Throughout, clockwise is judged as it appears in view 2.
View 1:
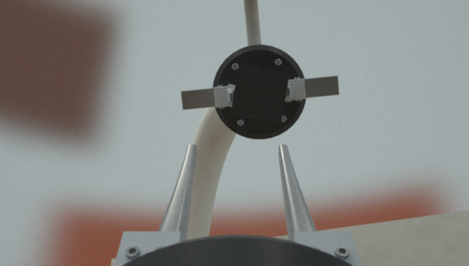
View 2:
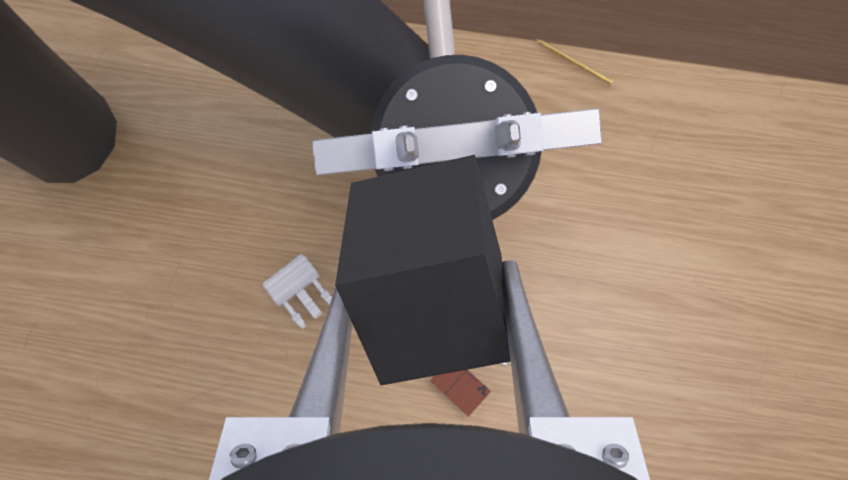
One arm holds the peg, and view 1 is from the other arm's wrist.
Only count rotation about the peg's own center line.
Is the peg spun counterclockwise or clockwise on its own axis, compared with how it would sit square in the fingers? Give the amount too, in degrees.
Counterclockwise, 15°
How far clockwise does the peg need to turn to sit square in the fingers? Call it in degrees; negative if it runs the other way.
15
